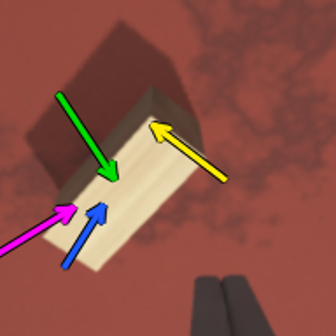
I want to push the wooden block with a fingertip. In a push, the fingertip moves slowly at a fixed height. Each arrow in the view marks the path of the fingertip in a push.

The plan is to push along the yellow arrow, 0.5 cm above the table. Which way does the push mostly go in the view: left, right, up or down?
left

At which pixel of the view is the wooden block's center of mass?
(124, 176)

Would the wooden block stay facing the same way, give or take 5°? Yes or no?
No
